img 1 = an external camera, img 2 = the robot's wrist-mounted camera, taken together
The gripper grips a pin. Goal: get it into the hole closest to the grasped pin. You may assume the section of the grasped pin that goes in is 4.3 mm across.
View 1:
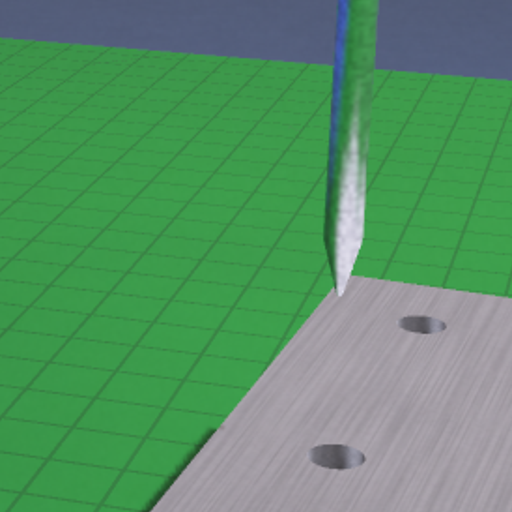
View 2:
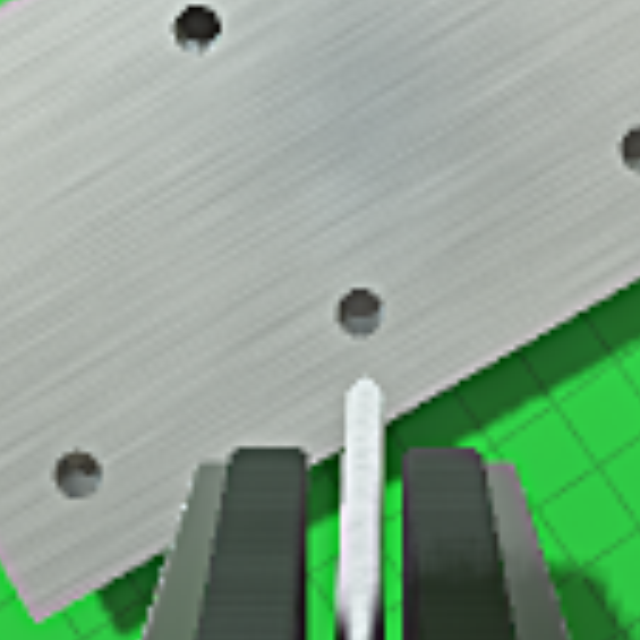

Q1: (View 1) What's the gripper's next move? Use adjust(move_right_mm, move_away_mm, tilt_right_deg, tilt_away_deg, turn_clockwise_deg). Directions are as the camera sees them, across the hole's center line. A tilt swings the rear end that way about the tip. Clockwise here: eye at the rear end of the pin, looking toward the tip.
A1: adjust(0.7, 0.3, 0, 0, 0)
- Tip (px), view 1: (339,294)
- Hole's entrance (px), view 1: (336,456)
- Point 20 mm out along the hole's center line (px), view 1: (346,289)
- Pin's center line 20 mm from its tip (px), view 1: (350,116)
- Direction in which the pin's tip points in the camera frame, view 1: [-0.02, 0.95, 0.30]
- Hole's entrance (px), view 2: (360,312)
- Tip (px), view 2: (365,377)
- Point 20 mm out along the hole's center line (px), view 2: (359,377)
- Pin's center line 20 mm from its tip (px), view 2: (363,460)
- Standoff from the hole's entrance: 19.4 mm
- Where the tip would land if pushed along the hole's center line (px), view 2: (366,314)
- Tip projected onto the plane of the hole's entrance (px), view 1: (329,457)
